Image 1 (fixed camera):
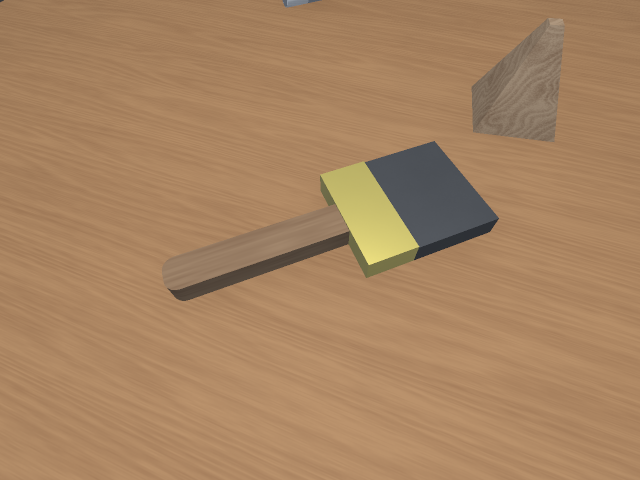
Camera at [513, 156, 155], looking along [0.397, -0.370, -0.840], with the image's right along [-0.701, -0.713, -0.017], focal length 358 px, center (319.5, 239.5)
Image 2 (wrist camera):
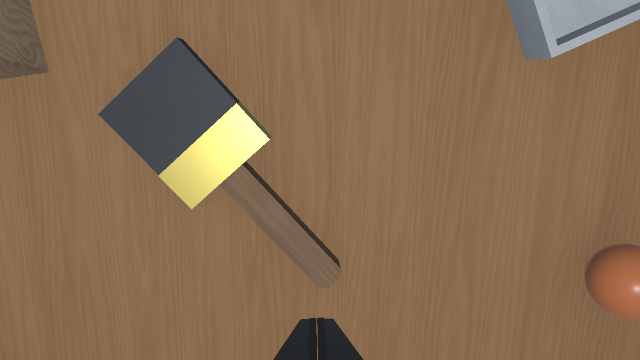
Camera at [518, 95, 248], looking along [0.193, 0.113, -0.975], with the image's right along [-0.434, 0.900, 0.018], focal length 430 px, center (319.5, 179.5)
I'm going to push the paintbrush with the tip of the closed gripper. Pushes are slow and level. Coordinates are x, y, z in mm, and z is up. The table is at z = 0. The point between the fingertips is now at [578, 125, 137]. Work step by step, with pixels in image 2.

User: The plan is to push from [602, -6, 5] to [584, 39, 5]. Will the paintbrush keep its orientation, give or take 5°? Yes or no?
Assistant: Center of mass: [220, 160]
Path: [83, 139] to [171, 145]
Looking along the push, its line passes 7 mm left of the center of mass.
Pushing on the left turns it clockwise.
Answer: No
